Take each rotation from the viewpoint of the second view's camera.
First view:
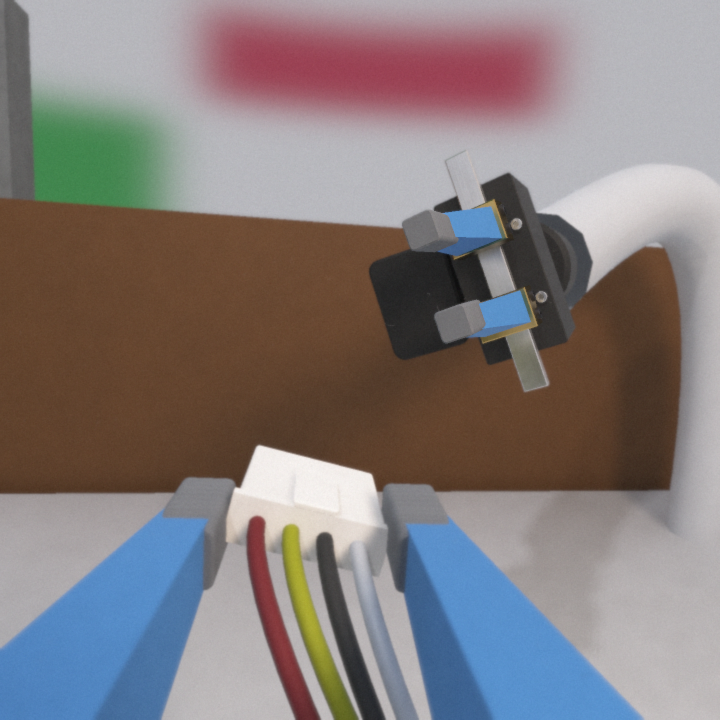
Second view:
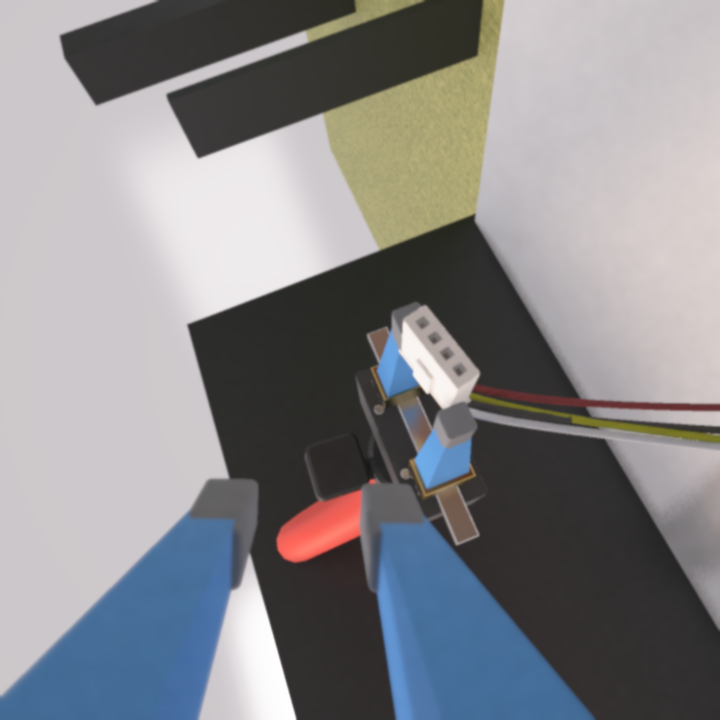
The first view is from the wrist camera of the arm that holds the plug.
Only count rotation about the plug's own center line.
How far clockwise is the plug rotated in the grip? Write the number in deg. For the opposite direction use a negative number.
-13

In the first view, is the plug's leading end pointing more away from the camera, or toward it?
Away
